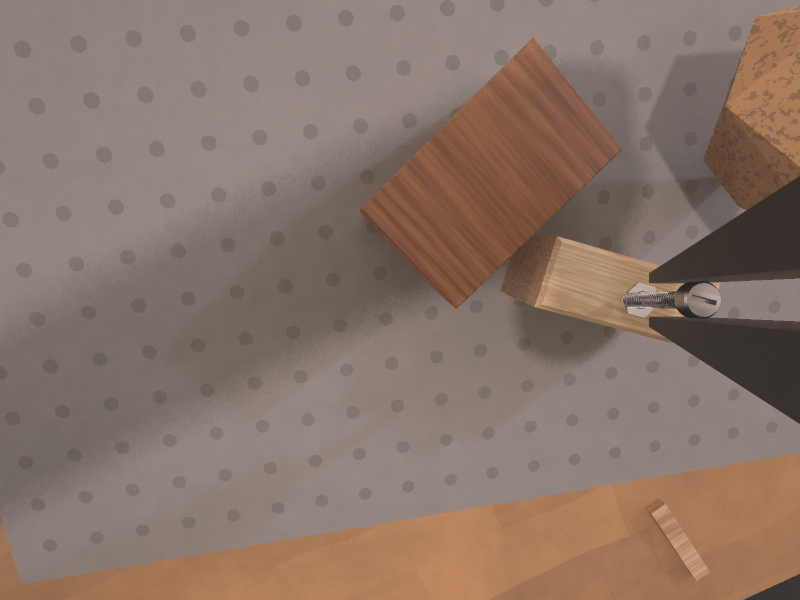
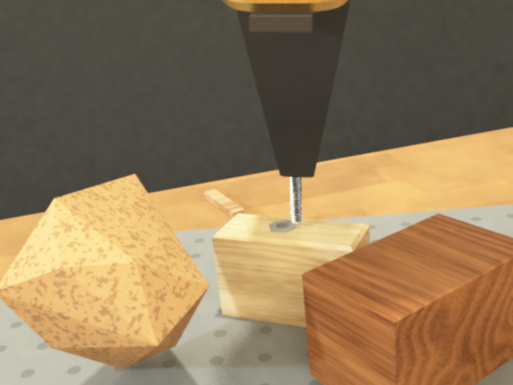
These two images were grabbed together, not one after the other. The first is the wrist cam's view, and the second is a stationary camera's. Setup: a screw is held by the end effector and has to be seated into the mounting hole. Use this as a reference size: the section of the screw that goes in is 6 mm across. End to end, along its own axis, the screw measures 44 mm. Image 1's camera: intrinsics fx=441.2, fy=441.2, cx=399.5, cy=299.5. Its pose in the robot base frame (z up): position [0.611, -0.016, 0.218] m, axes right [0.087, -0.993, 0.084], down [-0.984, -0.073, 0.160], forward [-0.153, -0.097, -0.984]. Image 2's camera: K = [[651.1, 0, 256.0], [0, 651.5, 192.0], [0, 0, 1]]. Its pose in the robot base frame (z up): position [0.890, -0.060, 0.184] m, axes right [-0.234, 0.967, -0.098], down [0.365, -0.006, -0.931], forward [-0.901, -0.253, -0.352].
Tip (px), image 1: [628, 299]
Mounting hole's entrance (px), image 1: [641, 300]
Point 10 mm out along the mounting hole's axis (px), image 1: [657, 304]
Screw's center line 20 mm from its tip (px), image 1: [657, 299]
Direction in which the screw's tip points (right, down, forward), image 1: [0.00, 0.00, 1.00]
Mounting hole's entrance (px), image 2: [282, 225]
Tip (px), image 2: [296, 220]
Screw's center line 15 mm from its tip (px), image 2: [296, 195]
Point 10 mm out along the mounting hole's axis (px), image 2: [281, 207]
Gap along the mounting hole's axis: 2.5 mm
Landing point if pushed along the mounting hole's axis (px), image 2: [296, 225]
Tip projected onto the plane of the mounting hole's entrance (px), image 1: [625, 299]
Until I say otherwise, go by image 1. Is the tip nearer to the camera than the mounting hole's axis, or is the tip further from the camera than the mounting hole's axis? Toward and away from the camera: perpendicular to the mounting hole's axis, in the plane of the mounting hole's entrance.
Nearer
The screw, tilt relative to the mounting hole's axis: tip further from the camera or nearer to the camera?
Further
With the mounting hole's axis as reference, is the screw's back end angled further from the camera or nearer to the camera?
Nearer
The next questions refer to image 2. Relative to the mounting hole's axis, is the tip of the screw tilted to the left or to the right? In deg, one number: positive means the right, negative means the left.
-3.4
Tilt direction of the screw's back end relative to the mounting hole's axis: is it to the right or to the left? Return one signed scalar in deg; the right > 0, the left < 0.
3.4
